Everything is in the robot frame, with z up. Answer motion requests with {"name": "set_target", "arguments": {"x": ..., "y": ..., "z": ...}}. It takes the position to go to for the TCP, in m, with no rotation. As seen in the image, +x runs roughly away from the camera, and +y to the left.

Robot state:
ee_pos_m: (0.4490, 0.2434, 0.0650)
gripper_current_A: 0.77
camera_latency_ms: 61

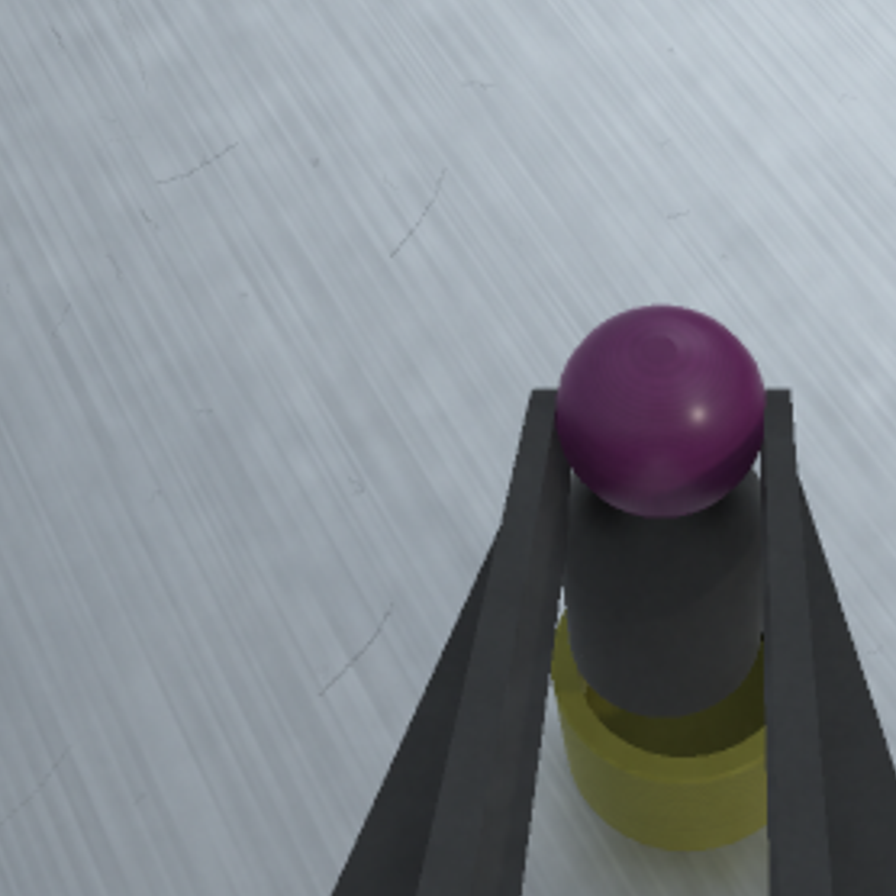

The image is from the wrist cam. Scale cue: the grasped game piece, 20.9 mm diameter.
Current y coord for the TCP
0.2434
